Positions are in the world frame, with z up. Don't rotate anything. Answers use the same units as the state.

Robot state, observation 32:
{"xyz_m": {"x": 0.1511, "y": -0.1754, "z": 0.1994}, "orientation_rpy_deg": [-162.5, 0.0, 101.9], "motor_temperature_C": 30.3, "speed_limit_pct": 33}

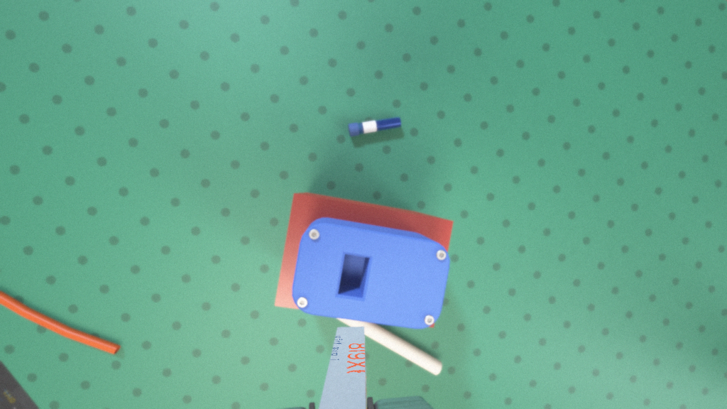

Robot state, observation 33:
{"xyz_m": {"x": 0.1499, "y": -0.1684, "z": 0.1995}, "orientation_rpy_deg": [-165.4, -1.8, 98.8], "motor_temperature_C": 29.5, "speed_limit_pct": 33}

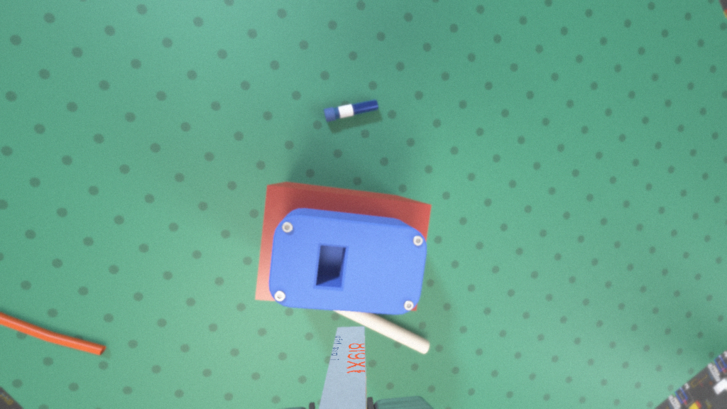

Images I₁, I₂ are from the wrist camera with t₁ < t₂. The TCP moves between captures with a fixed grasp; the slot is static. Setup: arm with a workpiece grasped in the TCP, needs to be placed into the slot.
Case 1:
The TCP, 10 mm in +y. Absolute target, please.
{"x": 0.1499, "y": -0.1584, "z": 0.1995}

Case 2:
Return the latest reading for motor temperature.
29.5 C
